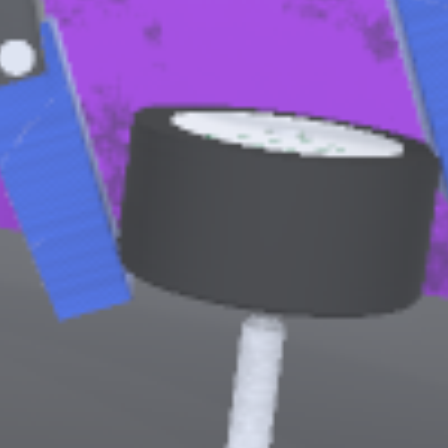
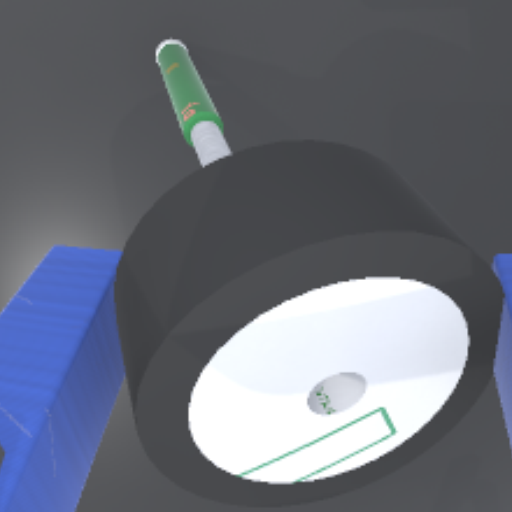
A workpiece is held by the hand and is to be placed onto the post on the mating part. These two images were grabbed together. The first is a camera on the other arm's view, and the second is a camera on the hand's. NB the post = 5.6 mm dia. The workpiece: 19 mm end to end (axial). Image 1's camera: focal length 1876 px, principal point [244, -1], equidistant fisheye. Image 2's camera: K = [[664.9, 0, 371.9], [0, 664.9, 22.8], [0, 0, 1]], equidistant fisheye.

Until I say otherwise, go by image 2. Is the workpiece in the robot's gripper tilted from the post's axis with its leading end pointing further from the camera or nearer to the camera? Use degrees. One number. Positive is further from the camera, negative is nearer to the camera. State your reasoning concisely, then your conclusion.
Leading end at [279, 284]
10 mm back along its center line: [306, 336]
If it were straight, that would be at [305, 334]
The difference has a component of 1.6 px further from the camera
At about 6.11 px/mm, that's 1.6 / 6.11 = 0.3 mm
Its rear end leans asin(0.3 / 10) = 2° that way, so its leading end points nearer to the camera
Answer: -2
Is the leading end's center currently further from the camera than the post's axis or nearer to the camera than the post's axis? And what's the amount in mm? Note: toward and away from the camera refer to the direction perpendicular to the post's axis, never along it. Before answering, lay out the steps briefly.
Image 2: leading end at [279, 284], post at [269, 271]
Image 1: leading end at [268, 277], post at [265, 316]
Let g be the gap along the axis, d the offset away from image 2's camera, and s the offset to the right in image 2
s ≈ 0.4 mm
In image 2 it looks 2.0 mm out along the axis: 0.63 g + 0.77 d = 2.0
In image 1 it looks 5.2 mm out along the axis: 0.98 g - 0.2 d + 0.08 s = 5.2
Solving: g = 5.0 mm, d = -1.5 mm
Answer: 1.5 mm nearer
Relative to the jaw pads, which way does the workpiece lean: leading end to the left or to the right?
Left
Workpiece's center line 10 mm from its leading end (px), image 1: [278, 204]
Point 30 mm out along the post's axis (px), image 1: [293, 92]
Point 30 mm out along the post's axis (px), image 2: [357, 438]
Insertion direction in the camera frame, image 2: [-0.40, -0.26, 0.88]
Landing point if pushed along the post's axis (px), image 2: [268, 261]
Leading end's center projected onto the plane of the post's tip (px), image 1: [264, 313]
